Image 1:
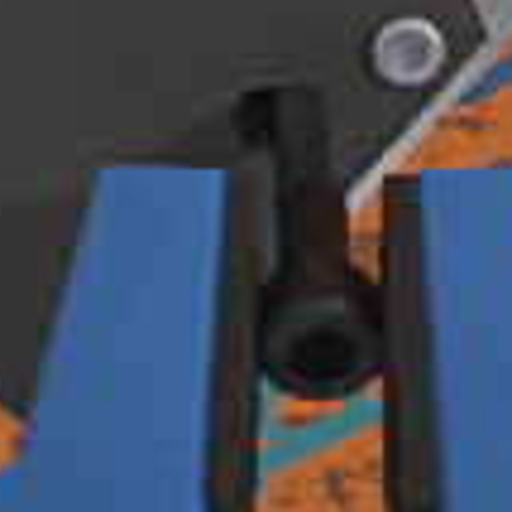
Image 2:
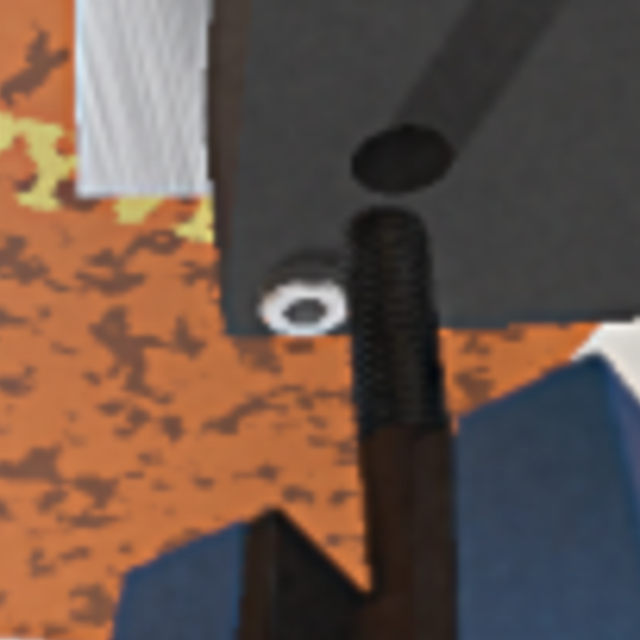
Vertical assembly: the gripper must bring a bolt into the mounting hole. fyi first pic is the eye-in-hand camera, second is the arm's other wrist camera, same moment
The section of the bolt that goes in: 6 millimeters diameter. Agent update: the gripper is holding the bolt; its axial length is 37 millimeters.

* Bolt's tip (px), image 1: (305, 107)
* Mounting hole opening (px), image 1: (269, 120)
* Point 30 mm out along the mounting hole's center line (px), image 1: (263, 279)
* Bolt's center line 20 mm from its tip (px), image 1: (313, 225)
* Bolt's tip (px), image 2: (384, 231)
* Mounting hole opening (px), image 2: (402, 160)
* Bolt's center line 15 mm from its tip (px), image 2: (401, 409)
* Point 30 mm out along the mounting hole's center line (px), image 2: (476, 552)
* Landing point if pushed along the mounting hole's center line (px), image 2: (379, 200)
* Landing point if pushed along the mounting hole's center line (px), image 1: (304, 96)
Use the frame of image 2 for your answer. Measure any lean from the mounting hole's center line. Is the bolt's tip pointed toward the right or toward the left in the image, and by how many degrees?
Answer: Toward the right, 3.2°
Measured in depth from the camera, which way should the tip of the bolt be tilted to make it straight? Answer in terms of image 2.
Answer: Toward the camera
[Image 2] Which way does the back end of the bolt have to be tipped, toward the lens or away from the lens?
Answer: Away from the lens
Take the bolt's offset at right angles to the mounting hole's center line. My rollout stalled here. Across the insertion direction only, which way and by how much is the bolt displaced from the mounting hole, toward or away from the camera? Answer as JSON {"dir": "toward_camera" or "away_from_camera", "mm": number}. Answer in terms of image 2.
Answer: {"dir": "away_from_camera", "mm": 3.7}
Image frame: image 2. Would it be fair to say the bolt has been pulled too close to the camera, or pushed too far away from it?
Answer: pushed
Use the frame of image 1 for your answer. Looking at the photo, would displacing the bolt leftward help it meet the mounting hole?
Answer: Yes
